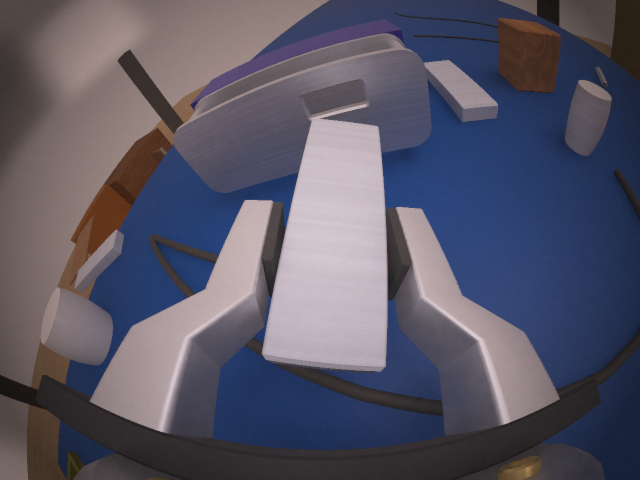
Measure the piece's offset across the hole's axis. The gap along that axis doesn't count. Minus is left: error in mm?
2 mm
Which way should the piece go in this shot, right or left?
It should go left.
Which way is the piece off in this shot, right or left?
It's off to the right.
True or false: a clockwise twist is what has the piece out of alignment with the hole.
True
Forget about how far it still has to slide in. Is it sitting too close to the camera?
No
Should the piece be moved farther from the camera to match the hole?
No
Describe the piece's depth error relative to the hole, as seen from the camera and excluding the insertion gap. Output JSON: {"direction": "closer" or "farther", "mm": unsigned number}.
{"direction": "farther", "mm": 7}
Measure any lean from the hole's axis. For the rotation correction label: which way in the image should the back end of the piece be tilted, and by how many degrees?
Right, 5°
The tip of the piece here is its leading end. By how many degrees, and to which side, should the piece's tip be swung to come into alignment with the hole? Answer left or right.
5 degrees, left
